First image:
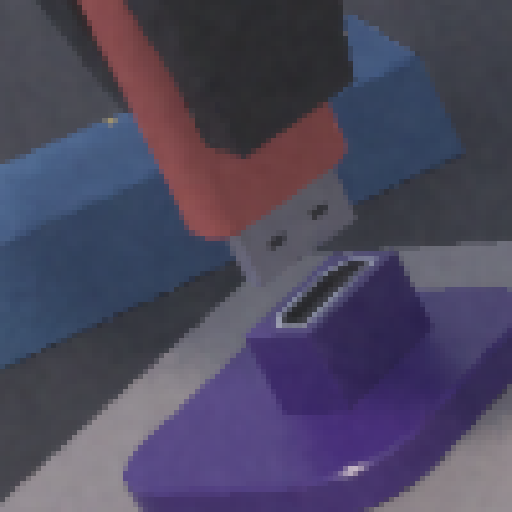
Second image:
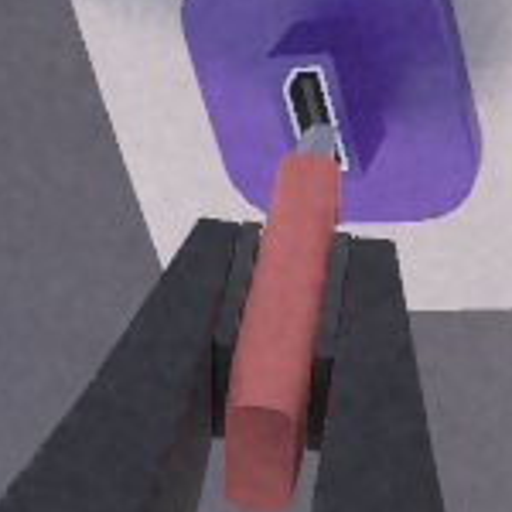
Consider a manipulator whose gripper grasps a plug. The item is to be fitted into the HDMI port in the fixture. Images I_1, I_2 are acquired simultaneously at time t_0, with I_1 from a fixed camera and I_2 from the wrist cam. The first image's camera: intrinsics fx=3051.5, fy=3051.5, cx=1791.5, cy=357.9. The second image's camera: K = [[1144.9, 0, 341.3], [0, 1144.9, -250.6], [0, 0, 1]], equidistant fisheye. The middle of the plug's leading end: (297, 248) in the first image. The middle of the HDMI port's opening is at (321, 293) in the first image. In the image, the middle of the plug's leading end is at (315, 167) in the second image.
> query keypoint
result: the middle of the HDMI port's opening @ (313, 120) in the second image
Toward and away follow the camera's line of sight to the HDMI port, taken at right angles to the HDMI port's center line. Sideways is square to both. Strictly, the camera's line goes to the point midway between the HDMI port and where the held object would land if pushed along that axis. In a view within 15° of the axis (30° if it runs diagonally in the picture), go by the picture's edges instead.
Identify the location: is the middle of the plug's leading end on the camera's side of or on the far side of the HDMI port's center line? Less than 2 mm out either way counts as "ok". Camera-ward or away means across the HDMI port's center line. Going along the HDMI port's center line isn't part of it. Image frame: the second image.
ok
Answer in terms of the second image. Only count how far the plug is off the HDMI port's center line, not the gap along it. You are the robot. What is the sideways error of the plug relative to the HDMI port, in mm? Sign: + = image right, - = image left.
+3.4 mm
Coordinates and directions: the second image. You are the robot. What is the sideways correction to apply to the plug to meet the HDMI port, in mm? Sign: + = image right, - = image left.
-3.4 mm
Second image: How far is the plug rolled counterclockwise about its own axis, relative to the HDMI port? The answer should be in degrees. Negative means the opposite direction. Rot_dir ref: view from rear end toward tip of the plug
-18.8
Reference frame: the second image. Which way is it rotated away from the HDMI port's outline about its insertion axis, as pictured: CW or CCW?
CW
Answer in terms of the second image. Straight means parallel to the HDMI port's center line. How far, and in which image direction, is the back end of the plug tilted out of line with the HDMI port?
12.8° to the right
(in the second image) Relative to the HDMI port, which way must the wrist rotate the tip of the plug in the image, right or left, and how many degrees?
Right, 12.8 degrees
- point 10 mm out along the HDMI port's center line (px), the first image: (284, 221)
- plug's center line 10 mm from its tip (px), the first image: (267, 182)
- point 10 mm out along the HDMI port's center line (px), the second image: (287, 160)
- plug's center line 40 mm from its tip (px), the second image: (268, 415)
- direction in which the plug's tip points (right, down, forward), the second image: [0.10, -0.31, 0.95]
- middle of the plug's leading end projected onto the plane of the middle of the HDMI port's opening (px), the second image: (334, 136)
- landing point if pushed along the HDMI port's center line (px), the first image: (325, 303)
